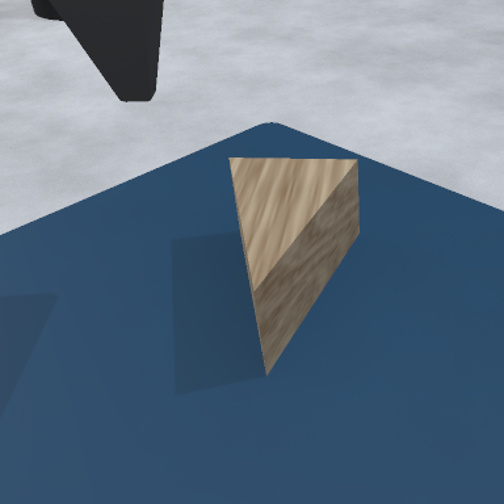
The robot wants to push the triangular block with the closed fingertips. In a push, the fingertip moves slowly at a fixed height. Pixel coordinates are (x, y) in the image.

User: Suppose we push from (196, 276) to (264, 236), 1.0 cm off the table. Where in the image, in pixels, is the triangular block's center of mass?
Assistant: (286, 234)

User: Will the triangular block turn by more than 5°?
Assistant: Yes
